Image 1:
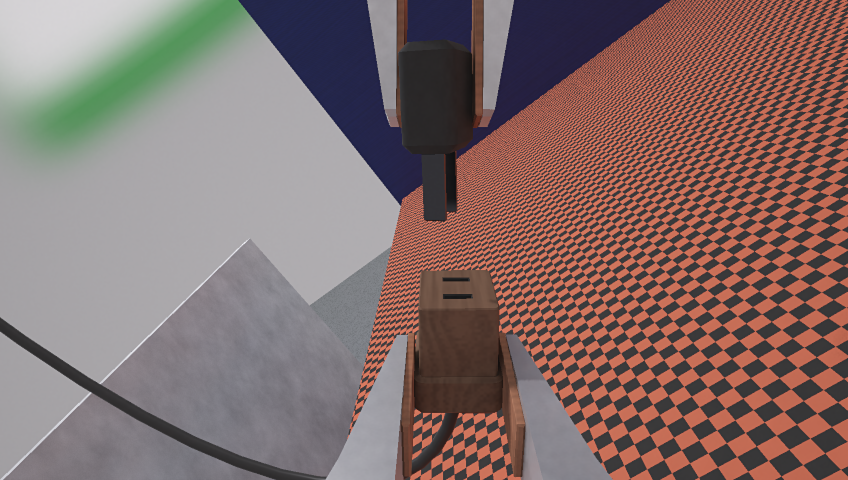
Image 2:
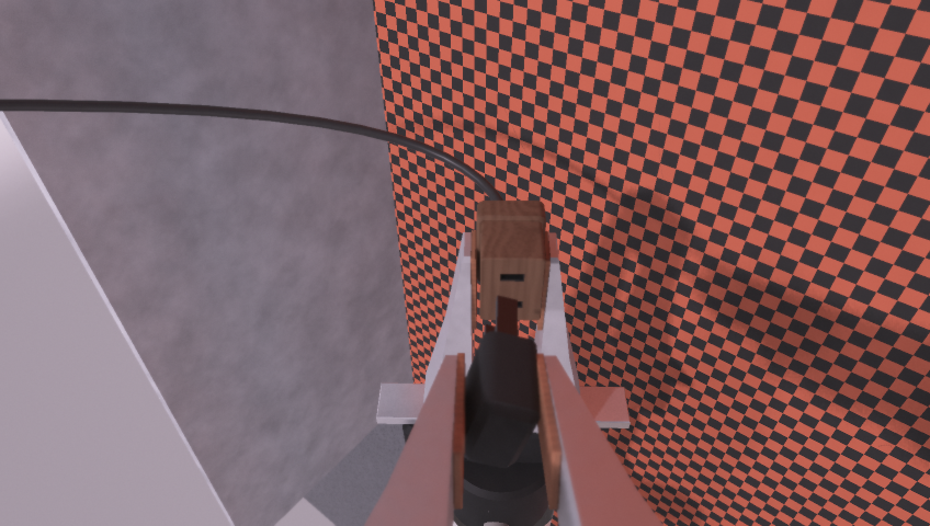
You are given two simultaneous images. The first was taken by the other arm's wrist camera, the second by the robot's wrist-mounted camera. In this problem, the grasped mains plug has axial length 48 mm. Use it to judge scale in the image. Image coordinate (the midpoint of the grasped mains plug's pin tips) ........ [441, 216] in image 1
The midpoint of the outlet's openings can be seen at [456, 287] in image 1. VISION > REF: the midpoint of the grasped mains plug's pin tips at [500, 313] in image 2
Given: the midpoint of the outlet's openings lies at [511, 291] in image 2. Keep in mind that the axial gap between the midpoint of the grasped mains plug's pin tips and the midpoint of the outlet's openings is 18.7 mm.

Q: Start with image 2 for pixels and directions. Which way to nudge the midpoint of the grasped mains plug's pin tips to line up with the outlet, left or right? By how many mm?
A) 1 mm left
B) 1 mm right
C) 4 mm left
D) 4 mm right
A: D
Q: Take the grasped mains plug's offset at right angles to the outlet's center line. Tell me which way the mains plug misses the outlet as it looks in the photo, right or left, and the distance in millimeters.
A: Left, 4 millimeters
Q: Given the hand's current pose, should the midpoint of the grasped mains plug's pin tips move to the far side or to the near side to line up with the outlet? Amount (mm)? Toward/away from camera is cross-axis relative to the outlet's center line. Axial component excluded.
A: 9 mm to the far side
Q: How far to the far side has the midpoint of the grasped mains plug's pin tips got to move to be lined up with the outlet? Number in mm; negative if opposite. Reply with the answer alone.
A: +9
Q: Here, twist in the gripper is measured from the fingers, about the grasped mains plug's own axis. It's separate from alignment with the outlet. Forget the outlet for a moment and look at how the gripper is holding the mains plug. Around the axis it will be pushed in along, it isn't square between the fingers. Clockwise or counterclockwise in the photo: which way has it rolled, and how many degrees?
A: clockwise, 16.1 degrees
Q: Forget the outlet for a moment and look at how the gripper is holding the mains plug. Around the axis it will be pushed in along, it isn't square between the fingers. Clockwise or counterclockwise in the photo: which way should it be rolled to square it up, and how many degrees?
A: counterclockwise, 16.1 degrees
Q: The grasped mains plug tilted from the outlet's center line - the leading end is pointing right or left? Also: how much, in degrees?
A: 1.2° right
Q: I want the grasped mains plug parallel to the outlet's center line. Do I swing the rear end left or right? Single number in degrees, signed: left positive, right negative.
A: -1.2
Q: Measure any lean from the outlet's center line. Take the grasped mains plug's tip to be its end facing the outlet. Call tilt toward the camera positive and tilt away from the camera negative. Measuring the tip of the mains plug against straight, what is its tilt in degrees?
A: -3.3°
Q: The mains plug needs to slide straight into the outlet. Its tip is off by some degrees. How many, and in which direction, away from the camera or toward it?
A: 3.3 degrees, away from the camera.
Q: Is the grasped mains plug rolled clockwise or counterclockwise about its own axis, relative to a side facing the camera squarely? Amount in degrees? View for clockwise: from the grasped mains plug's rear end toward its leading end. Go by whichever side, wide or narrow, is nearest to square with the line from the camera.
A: 16.8° clockwise
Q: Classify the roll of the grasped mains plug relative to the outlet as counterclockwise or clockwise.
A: clockwise
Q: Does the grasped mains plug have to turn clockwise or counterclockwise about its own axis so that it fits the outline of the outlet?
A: counterclockwise
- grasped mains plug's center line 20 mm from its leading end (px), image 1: [439, 146]
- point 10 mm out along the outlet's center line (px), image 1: [457, 254]
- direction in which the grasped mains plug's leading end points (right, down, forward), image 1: [0.04, 0.97, 0.25]
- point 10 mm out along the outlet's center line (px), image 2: [512, 312]
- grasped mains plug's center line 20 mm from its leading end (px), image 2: [499, 361]
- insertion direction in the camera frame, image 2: [0.03, -0.67, 0.74]
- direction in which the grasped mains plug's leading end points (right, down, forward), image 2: [0.06, -0.62, 0.78]
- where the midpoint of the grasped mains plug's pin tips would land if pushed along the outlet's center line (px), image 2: [499, 272]
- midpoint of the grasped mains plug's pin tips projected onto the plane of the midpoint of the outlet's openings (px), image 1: [441, 276]
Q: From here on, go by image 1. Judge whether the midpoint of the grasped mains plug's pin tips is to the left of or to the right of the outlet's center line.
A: left
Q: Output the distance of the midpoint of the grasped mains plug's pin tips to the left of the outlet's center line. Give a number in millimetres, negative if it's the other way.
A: +4
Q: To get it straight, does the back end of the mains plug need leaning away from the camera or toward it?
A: Toward the camera
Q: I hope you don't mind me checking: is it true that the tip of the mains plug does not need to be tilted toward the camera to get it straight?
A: Yes
